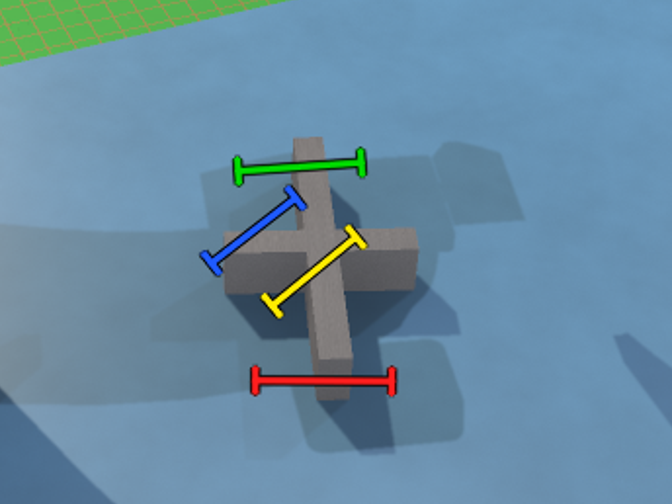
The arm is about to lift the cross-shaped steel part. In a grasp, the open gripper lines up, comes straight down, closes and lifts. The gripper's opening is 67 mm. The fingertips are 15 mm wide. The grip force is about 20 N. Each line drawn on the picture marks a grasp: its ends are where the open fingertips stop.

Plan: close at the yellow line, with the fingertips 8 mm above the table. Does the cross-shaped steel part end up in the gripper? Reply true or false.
true
